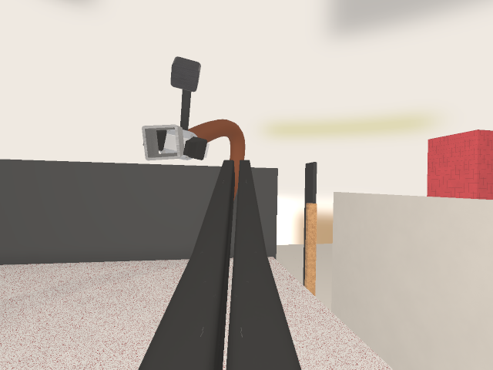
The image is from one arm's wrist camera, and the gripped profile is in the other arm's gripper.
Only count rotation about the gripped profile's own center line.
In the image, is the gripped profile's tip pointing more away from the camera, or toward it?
Toward
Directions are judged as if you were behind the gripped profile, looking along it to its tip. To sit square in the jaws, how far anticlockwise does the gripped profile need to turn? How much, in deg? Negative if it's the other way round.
+17
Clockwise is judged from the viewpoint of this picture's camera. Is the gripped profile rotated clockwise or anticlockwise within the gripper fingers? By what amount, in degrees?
Anticlockwise, 17°
